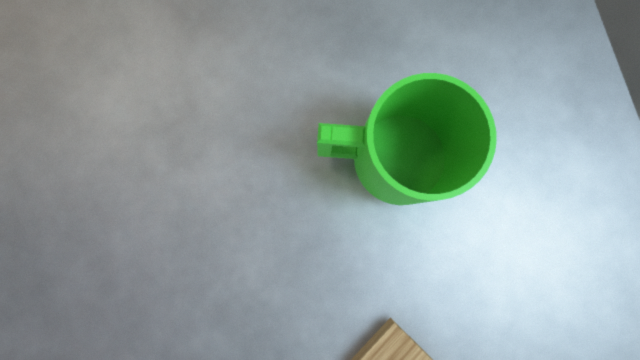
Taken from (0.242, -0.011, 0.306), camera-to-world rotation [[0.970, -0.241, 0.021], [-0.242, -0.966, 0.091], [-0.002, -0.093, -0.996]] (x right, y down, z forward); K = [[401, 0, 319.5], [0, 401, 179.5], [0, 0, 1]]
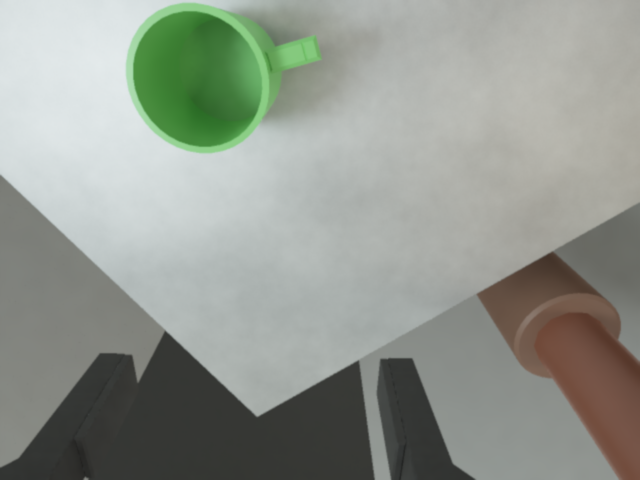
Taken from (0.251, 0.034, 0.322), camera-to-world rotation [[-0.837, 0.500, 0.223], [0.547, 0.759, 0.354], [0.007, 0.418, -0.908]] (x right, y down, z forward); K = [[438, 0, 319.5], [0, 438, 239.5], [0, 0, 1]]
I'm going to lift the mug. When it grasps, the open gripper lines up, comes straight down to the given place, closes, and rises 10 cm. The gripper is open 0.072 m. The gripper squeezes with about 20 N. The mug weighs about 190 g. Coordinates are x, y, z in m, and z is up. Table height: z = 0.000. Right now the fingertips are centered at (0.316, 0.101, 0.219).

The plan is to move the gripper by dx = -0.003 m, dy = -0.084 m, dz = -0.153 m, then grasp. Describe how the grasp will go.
A finger hits the mug on the way in.

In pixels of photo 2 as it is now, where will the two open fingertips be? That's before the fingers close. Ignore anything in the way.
(138, 75) and (270, 79)

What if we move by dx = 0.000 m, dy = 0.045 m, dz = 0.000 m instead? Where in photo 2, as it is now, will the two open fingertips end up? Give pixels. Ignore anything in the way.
(230, 459) and (444, 462)

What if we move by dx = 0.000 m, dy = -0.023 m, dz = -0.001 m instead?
(81, 317) and (337, 321)

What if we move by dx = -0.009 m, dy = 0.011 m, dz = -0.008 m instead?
(191, 363) and (416, 367)

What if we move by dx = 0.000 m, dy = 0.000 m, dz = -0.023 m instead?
(161, 325) and (369, 328)

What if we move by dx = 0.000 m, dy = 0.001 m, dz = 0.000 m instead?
(139, 374) and (379, 378)

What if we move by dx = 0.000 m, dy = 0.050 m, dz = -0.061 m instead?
(260, 350) and (414, 353)

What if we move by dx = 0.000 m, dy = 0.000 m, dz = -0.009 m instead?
(147, 351) and (374, 355)

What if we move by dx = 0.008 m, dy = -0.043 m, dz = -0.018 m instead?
(41, 251) and (277, 256)
